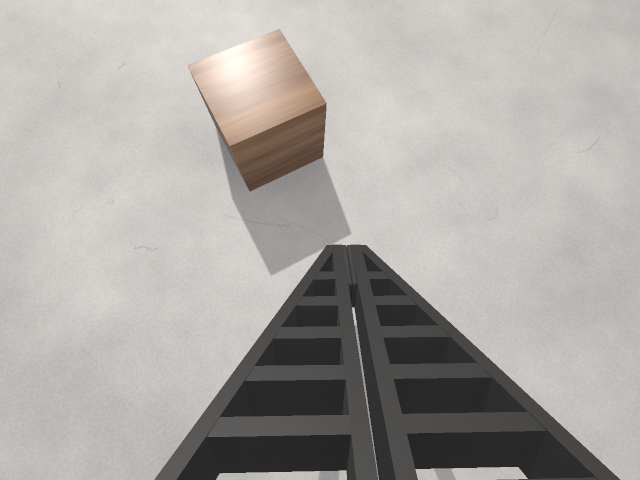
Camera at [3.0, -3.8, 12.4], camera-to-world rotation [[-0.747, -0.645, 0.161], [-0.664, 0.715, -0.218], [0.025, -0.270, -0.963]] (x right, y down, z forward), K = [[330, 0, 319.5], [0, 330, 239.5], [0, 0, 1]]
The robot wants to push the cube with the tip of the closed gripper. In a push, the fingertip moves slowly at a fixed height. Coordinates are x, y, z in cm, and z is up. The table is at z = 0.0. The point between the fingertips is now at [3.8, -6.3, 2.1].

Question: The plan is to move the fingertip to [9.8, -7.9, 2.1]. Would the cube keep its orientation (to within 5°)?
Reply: No
